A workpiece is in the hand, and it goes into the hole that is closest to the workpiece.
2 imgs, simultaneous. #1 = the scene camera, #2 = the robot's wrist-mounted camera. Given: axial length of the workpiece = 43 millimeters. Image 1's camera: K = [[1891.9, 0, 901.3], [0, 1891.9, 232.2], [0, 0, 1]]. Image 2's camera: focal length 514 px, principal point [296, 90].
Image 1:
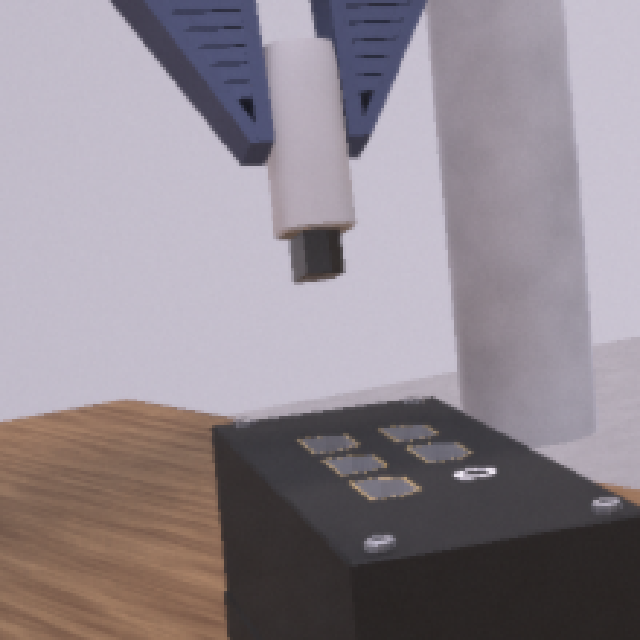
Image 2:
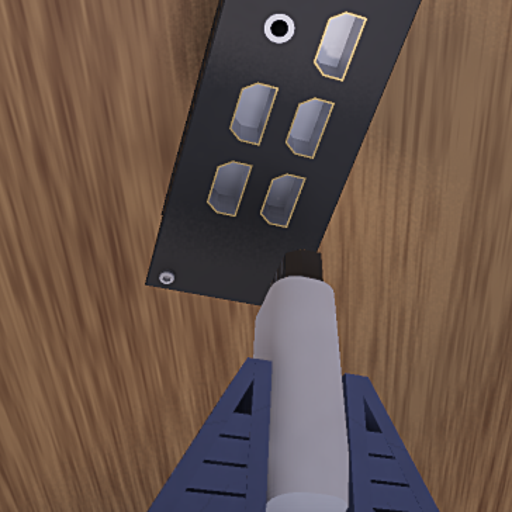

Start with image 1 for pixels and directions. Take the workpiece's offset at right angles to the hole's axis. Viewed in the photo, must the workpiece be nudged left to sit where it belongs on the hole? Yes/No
Yes

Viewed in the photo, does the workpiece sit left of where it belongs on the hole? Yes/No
No

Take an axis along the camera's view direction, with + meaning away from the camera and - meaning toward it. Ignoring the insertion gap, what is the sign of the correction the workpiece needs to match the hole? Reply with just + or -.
+

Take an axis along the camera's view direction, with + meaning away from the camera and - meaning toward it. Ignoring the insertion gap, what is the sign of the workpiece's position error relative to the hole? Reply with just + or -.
-

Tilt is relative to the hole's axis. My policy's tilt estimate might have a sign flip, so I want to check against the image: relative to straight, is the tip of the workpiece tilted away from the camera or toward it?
The tip is tilted toward the camera.
